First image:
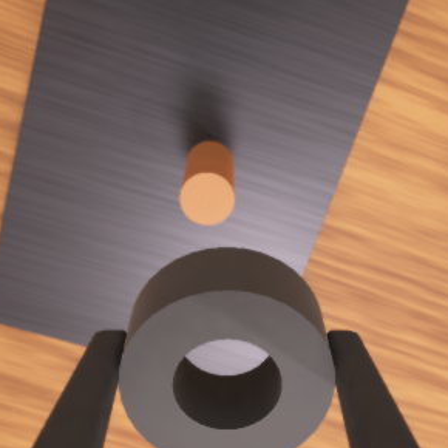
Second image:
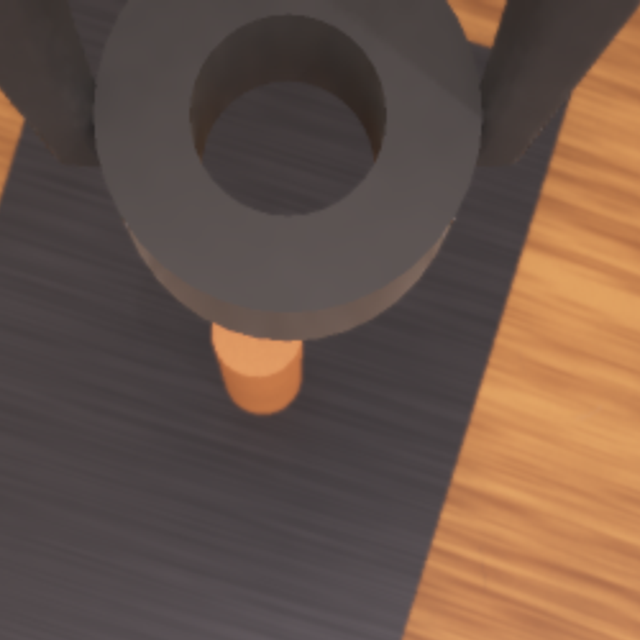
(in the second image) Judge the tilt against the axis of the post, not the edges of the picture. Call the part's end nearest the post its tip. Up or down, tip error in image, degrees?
Up 3°

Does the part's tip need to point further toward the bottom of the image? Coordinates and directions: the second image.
Yes

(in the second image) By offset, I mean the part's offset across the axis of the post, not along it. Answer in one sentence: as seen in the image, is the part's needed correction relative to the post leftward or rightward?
Its needed correction is leftward.

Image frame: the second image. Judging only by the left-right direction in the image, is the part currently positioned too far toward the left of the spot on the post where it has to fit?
No

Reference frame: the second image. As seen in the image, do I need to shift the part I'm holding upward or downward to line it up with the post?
upward
